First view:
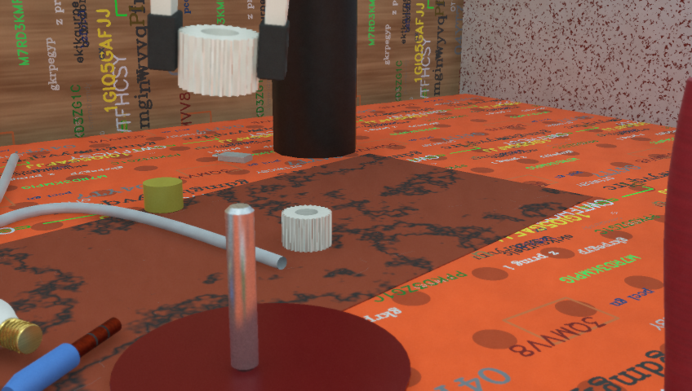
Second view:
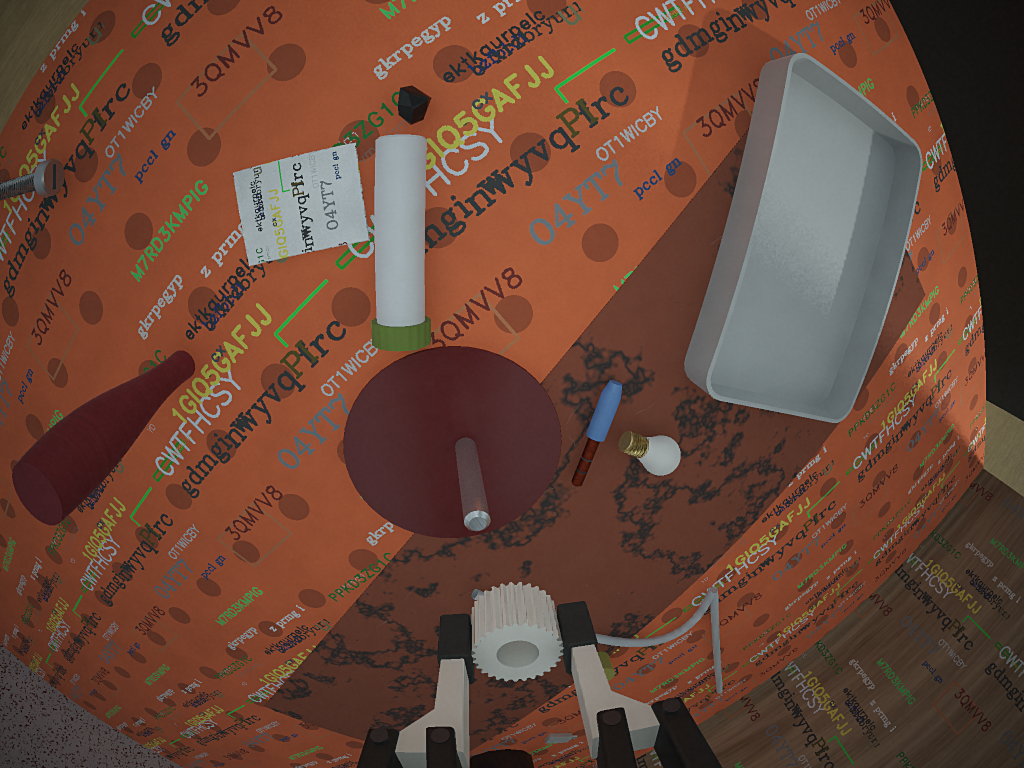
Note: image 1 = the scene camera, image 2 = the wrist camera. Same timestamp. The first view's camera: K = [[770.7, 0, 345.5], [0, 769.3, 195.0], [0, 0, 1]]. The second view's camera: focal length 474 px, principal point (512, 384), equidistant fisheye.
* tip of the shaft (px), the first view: (239, 205)
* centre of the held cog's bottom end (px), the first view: (218, 86)
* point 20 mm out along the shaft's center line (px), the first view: (237, 150)
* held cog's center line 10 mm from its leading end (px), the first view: (219, 57)
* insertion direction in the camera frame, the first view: [0.00, 0.96, 0.27]
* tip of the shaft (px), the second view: (477, 523)
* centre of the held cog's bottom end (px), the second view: (513, 613)
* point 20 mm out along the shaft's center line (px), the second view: (483, 558)
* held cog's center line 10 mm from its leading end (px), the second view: (515, 634)
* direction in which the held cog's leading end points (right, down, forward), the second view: [-0.07, -0.28, 0.96]
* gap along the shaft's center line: 41.4 mm
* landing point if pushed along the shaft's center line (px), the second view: (496, 535)
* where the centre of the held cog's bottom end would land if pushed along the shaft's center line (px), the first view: (223, 200)

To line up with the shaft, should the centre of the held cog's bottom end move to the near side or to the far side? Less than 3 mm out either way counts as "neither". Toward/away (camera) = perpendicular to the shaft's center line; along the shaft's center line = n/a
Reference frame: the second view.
near side

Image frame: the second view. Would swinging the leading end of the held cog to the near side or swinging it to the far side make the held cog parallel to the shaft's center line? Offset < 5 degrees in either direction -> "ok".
near side

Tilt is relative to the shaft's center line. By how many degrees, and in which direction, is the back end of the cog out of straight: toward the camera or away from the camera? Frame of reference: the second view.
7°, toward the camera

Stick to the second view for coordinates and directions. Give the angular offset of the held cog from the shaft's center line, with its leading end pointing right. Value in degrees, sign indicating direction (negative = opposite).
5

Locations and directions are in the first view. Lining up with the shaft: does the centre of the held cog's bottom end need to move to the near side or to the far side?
near side

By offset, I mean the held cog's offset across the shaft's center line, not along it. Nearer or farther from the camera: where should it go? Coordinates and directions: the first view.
nearer
